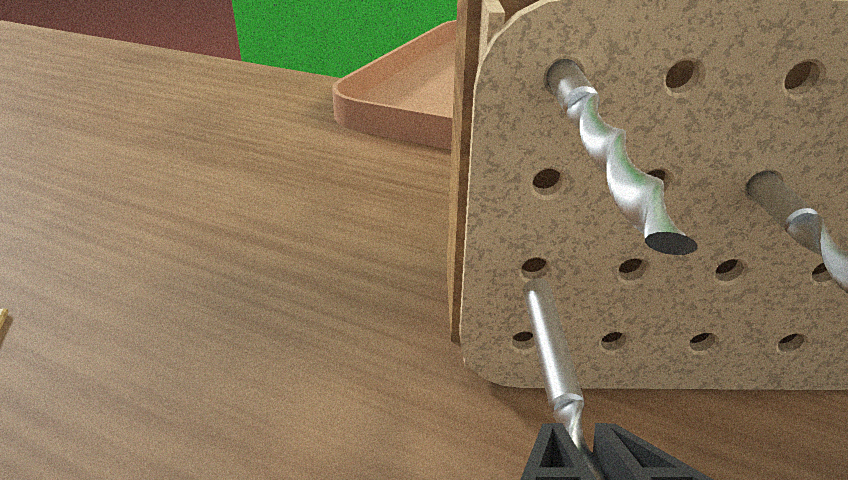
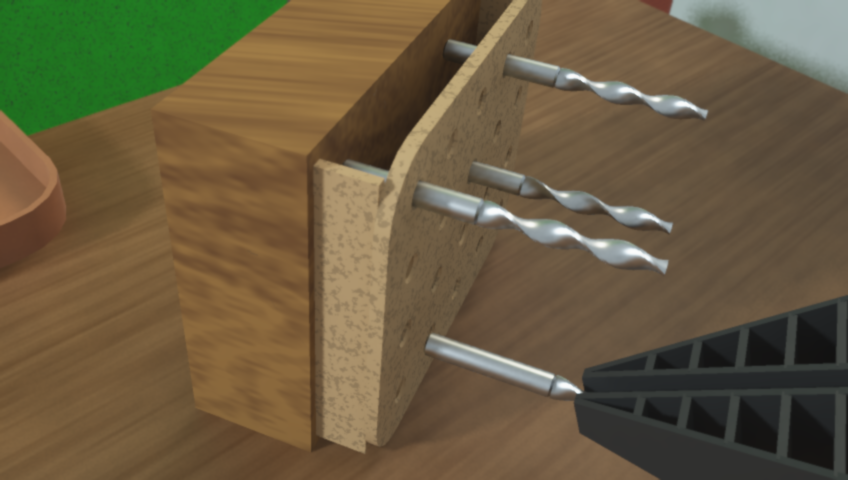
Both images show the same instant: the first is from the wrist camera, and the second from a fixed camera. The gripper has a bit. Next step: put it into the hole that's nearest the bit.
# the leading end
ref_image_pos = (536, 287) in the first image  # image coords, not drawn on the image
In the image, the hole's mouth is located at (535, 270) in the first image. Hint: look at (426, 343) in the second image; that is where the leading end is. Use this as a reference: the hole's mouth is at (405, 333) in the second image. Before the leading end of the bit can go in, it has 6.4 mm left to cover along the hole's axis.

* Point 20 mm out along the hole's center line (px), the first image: (551, 328)
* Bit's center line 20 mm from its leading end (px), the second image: (499, 367)
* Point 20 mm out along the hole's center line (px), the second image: (476, 357)
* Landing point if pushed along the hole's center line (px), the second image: (404, 335)
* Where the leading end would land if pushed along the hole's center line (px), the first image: (531, 270)
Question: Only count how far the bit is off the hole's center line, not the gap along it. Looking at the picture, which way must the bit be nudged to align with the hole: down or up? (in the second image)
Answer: Up
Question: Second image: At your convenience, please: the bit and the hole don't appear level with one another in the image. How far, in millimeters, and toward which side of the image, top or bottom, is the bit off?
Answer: Toward the bottom, 0.6 mm
